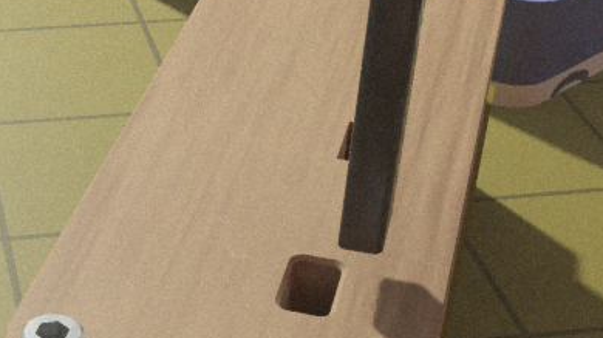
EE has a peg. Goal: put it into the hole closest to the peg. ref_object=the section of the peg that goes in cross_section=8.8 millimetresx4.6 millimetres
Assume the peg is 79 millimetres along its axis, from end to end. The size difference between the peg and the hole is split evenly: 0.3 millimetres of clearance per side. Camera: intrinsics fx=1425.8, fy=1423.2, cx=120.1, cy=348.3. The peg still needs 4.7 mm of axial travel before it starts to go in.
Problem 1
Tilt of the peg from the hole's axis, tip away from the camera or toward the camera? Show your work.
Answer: Tip at (364, 230)
20 mm back along its center line: (390, 51)
If it were straight, that would be at (392, 54)
The difference has a component of 2.6 px away from the camera
At about 4.81 px/mm, that's 2.6 / 4.81 = 0.5 mm
Its tail end leans asin(0.5 / 20) = 1° that way, so its tip points toward the camera
So: Toward

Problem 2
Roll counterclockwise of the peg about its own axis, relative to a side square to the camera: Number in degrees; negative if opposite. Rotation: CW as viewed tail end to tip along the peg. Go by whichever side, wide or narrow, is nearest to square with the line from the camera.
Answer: -4

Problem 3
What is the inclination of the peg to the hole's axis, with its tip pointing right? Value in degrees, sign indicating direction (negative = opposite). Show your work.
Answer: Tip at (364, 230)
20 mm back along its center line: (390, 51)
If it were straight, that would be at (392, 54)
The difference has a component of 2.3 px left
At about 10.76 px/mm, that's 2.3 / 10.76 = 0.2 mm
Its tail end leans asin(0.2 / 20) = 1° that way, so its tip points right
So: 1

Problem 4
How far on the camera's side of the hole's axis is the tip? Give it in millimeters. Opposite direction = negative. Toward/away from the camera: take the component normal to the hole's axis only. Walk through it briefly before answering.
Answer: Tip at (364, 230), hole at (311, 284)
Gap along the axis ≈ 4.7 mm
Pushed straight in, it lands at (359, 268)
Its miss has a component of 22.5 px away from the camera
Scale that way ≈ 5.54 px/mm
Offset = 22.5 / 5.54 = 4.1 mm
So: -4.1

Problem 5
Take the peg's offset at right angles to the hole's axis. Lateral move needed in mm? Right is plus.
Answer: -4.6 mm

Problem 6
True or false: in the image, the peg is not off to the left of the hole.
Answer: True

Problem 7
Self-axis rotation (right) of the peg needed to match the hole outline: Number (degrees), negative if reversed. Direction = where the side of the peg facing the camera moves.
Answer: -1

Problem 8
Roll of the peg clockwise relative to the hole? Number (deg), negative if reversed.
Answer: -1

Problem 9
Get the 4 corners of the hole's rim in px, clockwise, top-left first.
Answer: (295, 255), (344, 264), (328, 315), (277, 305)

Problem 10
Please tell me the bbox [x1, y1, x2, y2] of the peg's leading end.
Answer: [336, 205, 392, 257]

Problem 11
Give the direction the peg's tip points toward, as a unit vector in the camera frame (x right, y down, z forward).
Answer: [-0.02, 0.80, 0.60]

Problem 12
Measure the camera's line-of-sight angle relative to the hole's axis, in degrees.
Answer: 54°

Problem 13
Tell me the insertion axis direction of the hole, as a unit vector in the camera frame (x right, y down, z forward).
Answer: [-0.02, 0.78, 0.63]

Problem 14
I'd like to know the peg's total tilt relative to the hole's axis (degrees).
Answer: 2°
